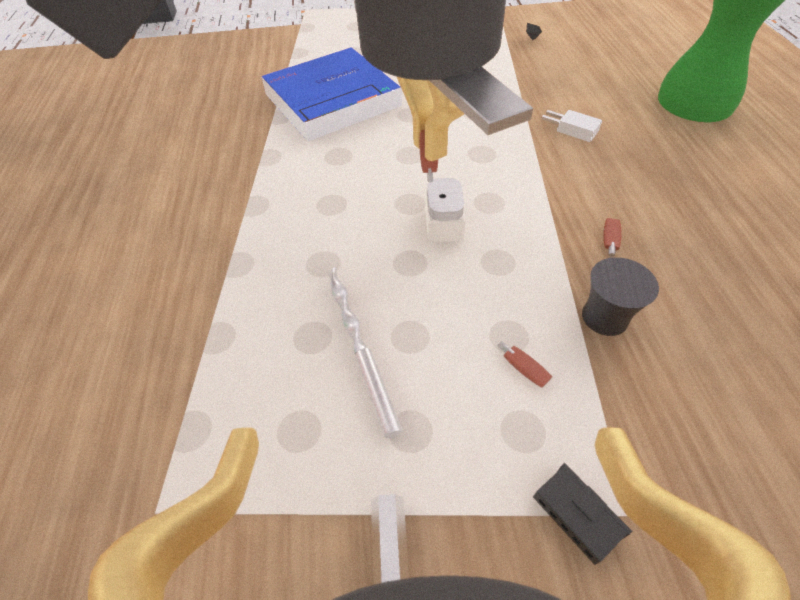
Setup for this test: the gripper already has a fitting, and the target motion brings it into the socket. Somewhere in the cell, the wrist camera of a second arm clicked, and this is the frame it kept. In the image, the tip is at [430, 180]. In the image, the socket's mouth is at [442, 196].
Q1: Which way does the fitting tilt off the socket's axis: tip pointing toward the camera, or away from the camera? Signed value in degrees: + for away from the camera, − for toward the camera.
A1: -6
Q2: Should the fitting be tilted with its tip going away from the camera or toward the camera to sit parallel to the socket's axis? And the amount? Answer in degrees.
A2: 6° away
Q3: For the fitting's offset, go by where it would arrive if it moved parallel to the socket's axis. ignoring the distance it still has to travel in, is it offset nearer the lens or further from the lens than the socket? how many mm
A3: nearer the lens, 1.4 mm
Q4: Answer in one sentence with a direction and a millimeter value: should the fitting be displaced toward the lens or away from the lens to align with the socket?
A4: It should be displaced 1.4 mm away from the lens.
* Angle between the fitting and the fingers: 8°
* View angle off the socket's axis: 49°
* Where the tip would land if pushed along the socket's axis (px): [429, 197]
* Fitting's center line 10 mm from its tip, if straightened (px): [430, 166]
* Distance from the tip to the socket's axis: 7.8 mm
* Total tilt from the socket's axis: 7°
